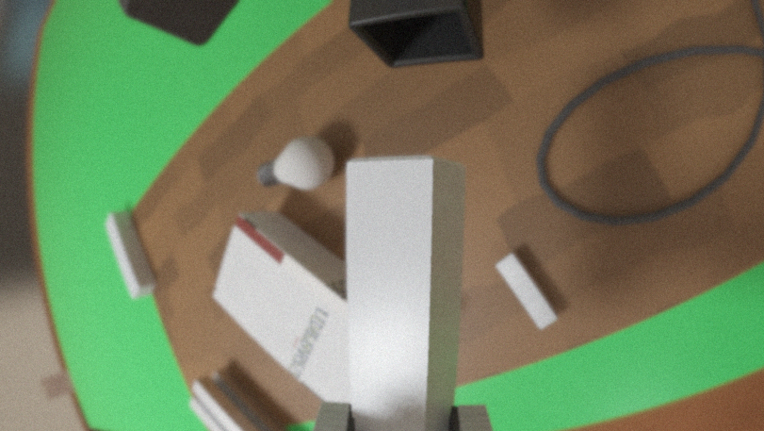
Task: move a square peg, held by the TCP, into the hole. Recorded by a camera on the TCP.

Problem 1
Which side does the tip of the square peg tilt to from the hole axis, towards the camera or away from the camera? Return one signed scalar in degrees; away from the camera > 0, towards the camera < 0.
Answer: -5
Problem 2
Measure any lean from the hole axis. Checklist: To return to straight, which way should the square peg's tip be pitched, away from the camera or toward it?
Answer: The tip should be pitched 5° away from the camera.
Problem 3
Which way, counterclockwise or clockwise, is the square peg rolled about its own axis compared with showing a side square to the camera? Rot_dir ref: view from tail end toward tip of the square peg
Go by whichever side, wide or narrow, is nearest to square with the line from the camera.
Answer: Counterclockwise
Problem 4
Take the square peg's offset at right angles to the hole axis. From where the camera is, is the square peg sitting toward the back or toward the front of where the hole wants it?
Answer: front
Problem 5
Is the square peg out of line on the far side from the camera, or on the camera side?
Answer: On the camera side, 3.1 mm.
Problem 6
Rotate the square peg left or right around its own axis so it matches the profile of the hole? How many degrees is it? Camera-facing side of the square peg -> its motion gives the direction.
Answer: Right, 8°
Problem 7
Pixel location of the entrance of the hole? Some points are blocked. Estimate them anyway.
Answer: [421, 42]
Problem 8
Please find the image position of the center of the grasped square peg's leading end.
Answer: [409, 160]
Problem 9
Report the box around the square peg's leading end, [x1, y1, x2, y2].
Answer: [352, 155, 460, 164]
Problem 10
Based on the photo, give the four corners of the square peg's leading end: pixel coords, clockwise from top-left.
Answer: [352, 158], [430, 155], [460, 163], [393, 164]
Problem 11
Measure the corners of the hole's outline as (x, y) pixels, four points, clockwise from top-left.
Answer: [360, 28], [456, 14], [473, 57], [394, 64]
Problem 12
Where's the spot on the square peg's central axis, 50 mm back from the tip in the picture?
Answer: [406, 374]
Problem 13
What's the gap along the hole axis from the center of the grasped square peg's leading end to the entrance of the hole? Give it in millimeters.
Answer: 30.5 mm
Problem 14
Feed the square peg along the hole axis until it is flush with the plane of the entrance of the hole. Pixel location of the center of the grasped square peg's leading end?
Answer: [412, 36]
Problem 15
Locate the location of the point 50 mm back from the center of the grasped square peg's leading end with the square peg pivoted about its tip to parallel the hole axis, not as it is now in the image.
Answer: [404, 383]
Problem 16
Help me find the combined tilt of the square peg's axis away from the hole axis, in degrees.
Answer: 5°
